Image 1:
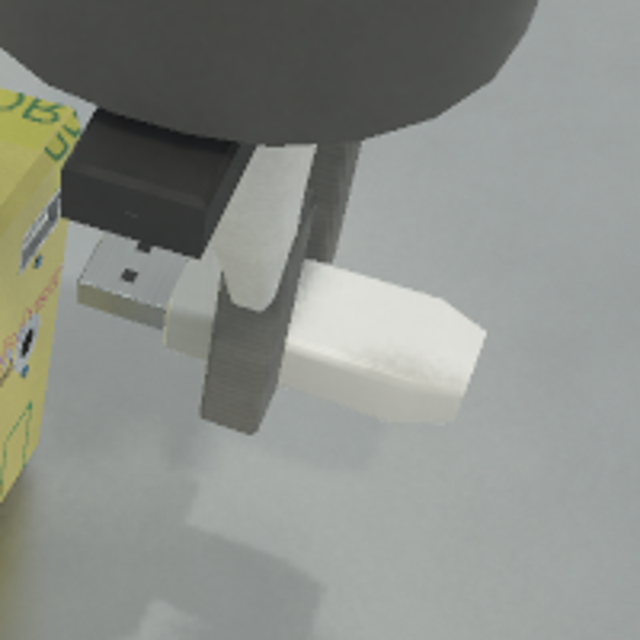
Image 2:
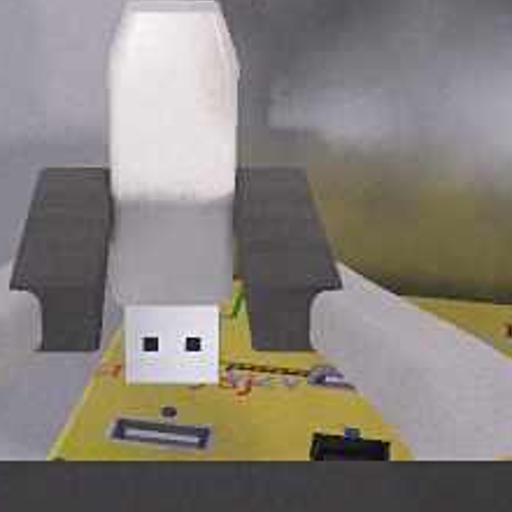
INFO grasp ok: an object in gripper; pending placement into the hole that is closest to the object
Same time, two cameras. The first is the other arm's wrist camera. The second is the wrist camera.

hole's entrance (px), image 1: (40, 229)
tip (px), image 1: (94, 259)
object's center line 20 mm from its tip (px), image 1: (244, 306)
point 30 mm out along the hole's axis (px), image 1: (265, 299)
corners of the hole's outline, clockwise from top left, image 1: (60, 189), (56, 219), (20, 270), (24, 239)
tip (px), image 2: (171, 375)
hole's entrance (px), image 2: (160, 433)
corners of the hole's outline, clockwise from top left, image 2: (118, 418), (211, 429), (204, 450), (109, 438)
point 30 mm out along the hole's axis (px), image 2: (160, 218)
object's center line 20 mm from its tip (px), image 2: (172, 230)
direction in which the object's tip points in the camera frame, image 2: [0.00, 0.94, 0.35]
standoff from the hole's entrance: 8.0 mm
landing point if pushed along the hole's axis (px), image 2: (171, 430)
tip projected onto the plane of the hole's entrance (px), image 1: (36, 241)
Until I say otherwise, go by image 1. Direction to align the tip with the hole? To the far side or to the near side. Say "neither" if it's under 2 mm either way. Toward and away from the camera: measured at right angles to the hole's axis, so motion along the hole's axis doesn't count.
neither
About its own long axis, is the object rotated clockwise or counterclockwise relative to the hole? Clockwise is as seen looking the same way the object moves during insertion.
counterclockwise
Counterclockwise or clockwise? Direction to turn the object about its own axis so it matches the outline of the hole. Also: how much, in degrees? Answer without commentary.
clockwise, 13°
